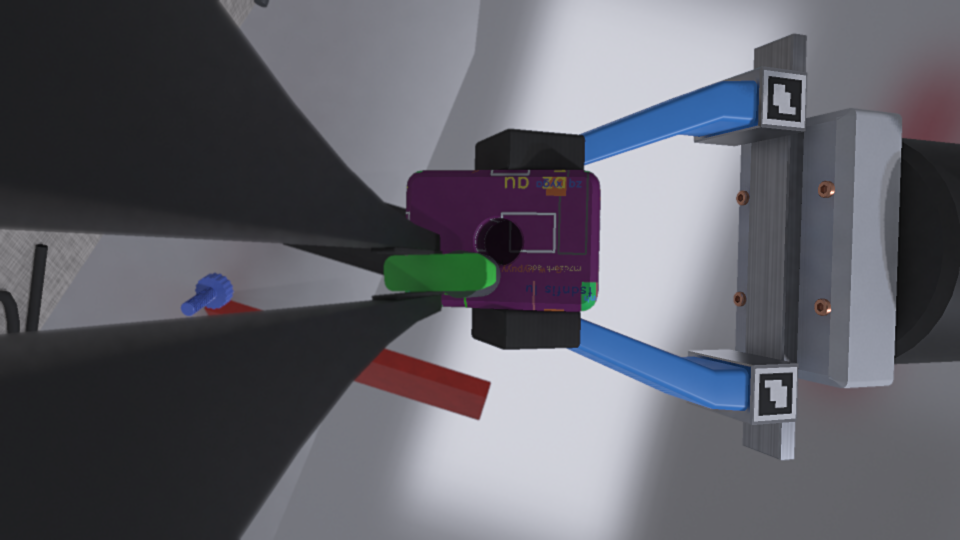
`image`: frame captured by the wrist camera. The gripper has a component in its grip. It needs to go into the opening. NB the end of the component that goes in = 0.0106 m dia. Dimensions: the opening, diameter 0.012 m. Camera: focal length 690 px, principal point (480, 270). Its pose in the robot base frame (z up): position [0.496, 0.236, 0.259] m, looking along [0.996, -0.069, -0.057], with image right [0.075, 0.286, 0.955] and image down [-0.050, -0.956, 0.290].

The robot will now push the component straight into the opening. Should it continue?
No. Tilt the component's rear end 3° right and 2° toward the bottom of the picture, pivoting on its tip. Shift the component 0.0042 m right and 0.0083 m toward the top of the picture. Then slide it straight in.
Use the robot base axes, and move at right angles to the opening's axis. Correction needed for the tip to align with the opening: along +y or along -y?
+y
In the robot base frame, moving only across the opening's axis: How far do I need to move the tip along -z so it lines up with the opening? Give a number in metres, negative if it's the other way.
-0.0016
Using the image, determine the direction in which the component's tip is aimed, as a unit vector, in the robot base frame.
[0.98, -0.02, 0.18]
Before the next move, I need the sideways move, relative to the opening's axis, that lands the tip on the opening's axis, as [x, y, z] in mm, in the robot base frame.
[-0.2, 9.1, 1.6]
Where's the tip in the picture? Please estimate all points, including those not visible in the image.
(479, 275)
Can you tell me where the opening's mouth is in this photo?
(498, 241)
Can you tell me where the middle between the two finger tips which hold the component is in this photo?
(432, 272)
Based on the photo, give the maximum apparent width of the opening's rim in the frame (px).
48
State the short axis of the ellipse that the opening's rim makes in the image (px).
47
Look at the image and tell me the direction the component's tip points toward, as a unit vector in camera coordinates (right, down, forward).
[0.24, 0.02, 0.97]
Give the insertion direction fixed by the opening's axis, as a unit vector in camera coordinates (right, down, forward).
[0.18, -0.02, 0.98]
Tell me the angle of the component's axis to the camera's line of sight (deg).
14
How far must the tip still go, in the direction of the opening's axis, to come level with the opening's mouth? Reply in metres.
Hard to tell when looking along the axis: probably 0.0000 to 0.0170 m. A side view would help.
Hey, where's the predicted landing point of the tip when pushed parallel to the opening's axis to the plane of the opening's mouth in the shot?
(481, 274)
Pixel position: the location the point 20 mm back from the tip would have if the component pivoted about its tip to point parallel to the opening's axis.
(463, 277)
